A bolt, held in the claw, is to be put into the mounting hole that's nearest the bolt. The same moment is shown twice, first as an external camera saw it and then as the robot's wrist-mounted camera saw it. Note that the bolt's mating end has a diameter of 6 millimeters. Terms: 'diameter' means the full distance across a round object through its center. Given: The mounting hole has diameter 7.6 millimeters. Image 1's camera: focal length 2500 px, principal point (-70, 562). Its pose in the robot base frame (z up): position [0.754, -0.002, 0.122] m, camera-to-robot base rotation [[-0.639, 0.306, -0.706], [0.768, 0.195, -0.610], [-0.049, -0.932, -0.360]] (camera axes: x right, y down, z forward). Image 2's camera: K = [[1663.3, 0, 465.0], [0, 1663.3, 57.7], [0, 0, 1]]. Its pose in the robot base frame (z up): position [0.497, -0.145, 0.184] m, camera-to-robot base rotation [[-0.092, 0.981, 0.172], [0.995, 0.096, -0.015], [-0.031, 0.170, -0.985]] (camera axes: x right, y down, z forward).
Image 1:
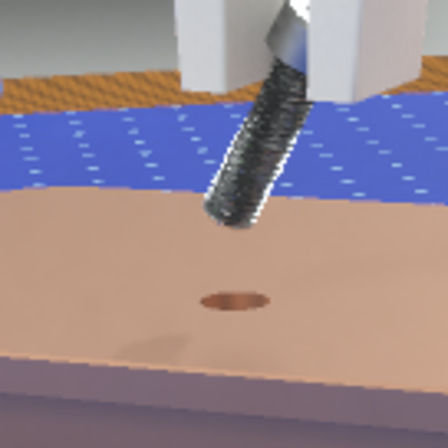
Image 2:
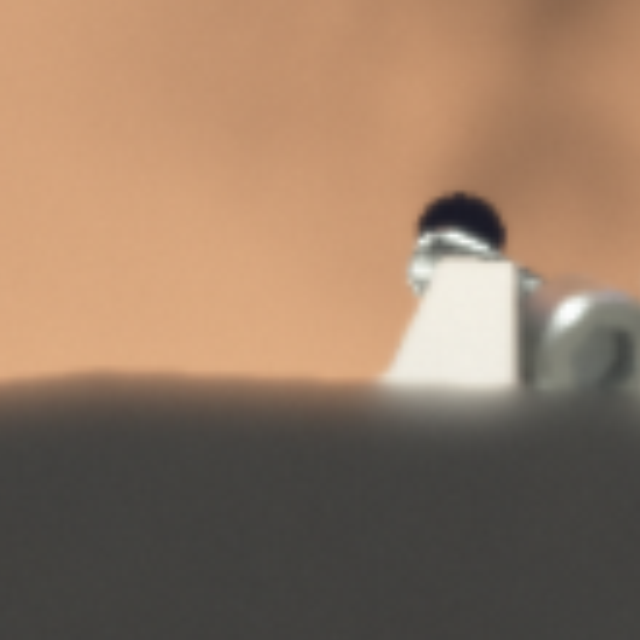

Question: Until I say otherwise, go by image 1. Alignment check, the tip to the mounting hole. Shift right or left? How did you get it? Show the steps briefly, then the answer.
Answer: Tip at (226, 216), mounting hole at (235, 301)
Gap along the axis ≈ 9.2 mm
Pushed straight in, it lands at (226, 299)
Its miss has a component of 8.5 px left
Scale that way ≈ 9.36 px/mm
Offset = 8.5 / 9.36 = 0.9 mm
Answer: Right
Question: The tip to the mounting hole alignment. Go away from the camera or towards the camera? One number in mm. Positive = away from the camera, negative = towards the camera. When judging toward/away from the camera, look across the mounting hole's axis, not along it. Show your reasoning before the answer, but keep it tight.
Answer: Image 1: tip at (226, 216), mounting hole at (235, 301)
Image 2: tip at (440, 265), mounting hole at (460, 237)
Let g be the gap along the axis, d the offset away from image 1's camera, and s the offset to the right in image 1
s ≈ -0.9 mm
In image 1 it looks 9.1 mm out along the axis: 0.96 g + 0.26 d = 9.1
In image 2 it looks 2.4 mm out along the axis: 0.28 g - 0.79 d - 0.55 s = 2.4
Solving: g = 9.2 mm, d = 0.9 mm
Answer: -0.9
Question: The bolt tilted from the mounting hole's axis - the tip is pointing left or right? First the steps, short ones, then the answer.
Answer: Tip at (226, 216)
10 mm back along its center line: (266, 137)
If it were straight, that would be at (225, 123)
The difference has a component of 40.3 px right
At about 9.63 px/mm, that's 40.3 / 9.63 = 4.2 mm
Its tail end leans asin(4.2 / 10) = 25° that way, so its tip points left
Answer: Left
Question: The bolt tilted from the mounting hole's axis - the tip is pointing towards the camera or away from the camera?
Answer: Away
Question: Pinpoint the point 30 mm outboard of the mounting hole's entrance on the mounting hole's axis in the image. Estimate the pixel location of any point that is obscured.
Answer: (233, 21)
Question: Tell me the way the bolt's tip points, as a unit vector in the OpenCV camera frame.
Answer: [-0.35, 0.75, 0.56]
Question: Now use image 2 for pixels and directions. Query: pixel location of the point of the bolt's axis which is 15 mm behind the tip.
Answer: (532, 320)
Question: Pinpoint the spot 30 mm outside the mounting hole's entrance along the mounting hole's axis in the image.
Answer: (444, 363)
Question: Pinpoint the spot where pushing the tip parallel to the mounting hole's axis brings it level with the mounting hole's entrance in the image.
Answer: (445, 233)
